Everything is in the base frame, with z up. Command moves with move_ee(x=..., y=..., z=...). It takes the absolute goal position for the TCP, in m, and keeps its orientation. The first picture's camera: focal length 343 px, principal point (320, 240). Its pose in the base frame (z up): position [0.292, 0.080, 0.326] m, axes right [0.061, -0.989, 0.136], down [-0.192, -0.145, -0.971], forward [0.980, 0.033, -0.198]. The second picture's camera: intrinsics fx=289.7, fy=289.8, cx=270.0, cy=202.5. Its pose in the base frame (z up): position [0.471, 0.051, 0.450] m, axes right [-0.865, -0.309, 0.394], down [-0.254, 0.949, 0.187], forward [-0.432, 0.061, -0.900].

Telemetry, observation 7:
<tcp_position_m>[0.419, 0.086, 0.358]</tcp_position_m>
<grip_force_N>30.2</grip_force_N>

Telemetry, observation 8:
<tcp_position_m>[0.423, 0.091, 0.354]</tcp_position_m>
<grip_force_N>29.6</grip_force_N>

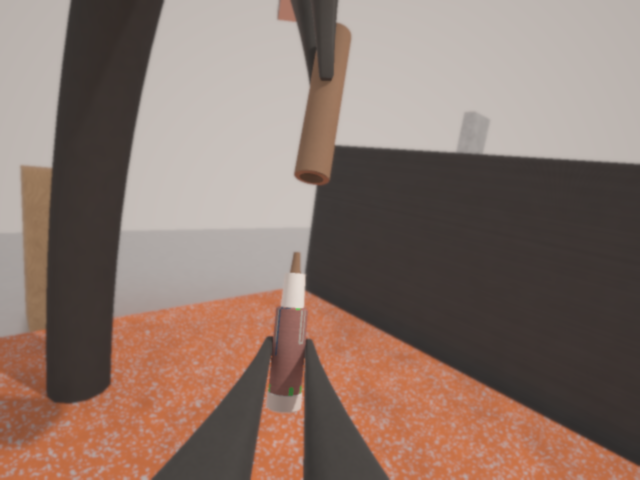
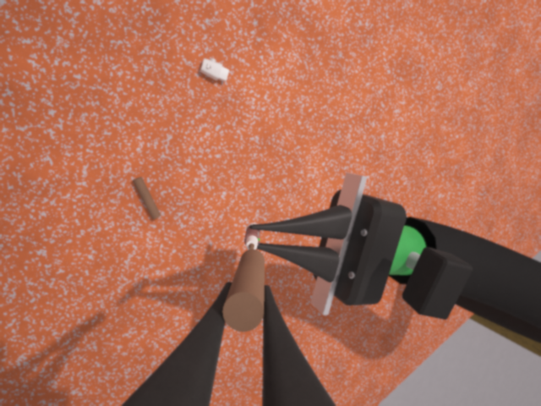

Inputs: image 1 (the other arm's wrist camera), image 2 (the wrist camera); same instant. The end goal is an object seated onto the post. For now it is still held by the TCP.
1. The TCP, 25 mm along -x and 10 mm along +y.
move_ee(x=0.398, y=0.101, z=0.354)
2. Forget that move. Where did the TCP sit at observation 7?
[0.419, 0.086, 0.358]
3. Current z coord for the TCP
0.354
